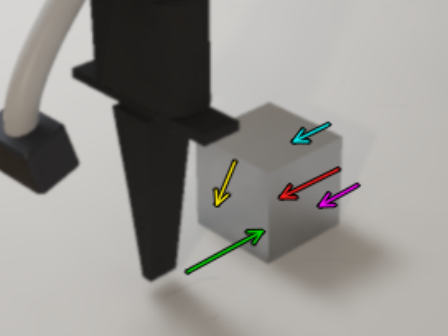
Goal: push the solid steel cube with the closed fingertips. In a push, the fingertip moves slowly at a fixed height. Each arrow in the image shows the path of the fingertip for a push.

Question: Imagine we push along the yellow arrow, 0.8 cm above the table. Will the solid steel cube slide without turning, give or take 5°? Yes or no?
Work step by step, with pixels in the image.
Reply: The push goes from [234, 161] to [216, 204].
In the image, it goes mostly down.
The center of mass is at [268, 180]. Projected to the push's height, it's at [268, 209].
The push's line passes left of the center of mass.
Pushing down, left of the center of mass, turns it counterclockwise.
Answer: No
